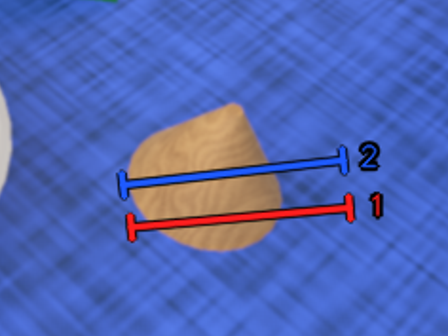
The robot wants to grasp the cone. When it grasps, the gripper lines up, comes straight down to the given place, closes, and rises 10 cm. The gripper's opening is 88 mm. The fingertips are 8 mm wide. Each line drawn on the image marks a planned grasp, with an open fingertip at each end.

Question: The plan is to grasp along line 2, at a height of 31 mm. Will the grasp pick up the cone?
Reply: No.
